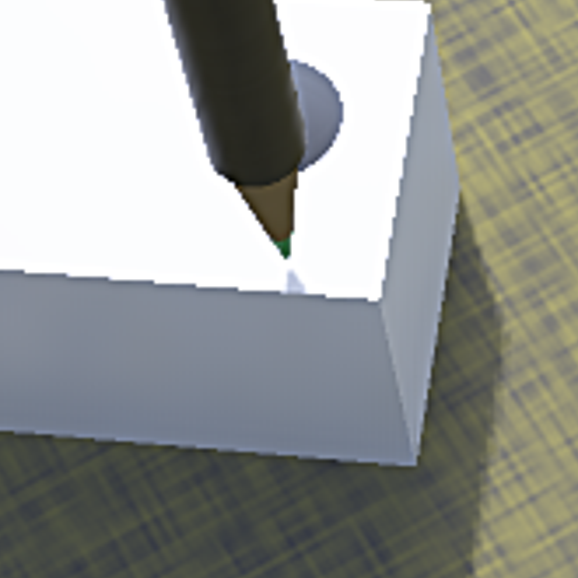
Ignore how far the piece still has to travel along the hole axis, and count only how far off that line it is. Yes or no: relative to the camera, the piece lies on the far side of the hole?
No

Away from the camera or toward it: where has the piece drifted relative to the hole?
Toward it

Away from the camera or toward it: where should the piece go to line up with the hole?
Away from it
